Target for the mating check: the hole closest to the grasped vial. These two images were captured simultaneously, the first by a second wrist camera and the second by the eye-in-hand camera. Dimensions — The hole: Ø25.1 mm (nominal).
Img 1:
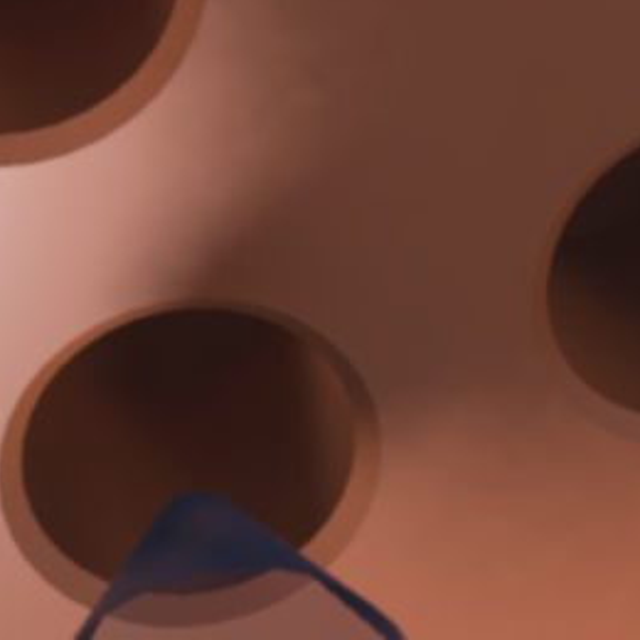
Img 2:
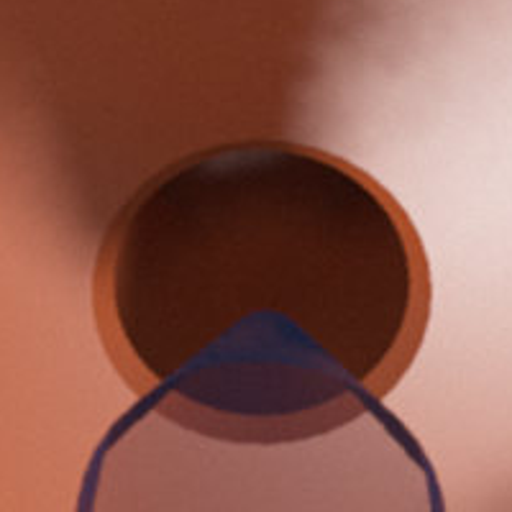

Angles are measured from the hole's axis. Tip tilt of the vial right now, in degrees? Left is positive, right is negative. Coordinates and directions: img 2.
-2°

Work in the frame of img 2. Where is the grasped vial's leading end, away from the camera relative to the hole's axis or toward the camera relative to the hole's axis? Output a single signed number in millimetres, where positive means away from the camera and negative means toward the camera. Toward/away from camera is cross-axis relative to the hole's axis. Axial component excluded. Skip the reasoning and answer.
0.5
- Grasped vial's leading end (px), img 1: (196, 527)
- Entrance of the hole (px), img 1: (192, 469)
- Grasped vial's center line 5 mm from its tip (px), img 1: (203, 571)
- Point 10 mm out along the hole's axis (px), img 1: (206, 556)
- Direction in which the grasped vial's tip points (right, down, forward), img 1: [-0.14, -0.29, 0.95]
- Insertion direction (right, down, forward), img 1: [-0.14, -0.33, 0.93]
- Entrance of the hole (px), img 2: (261, 297)
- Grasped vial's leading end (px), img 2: (266, 344)
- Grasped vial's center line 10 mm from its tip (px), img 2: (264, 421)
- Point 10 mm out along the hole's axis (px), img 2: (263, 367)
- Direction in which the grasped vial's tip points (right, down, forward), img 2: [0.04, -0.23, 0.97]
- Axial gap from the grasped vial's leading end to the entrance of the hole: 6.2 mm
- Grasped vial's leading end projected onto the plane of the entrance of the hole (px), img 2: (265, 302)
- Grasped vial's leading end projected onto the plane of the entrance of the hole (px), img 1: (188, 475)
